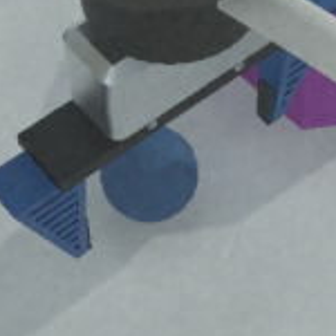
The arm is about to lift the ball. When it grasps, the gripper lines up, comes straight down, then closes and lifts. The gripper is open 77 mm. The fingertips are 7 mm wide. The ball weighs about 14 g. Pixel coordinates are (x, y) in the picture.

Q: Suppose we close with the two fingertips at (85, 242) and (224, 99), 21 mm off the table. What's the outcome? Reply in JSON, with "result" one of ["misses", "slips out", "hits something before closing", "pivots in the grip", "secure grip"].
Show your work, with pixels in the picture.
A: Way in: clear.
The fingers overlap it by 15 mm from their tips.
Width at the pads: 34 mm
Once gripped, the pads press on it about 10° from head-on.
Weight: about 14 g
Center of mass: (149, 173), 3 mm horizontally from the middle of where it's gripped
The pads can hold that.
Answer: {"result": "secure grip"}
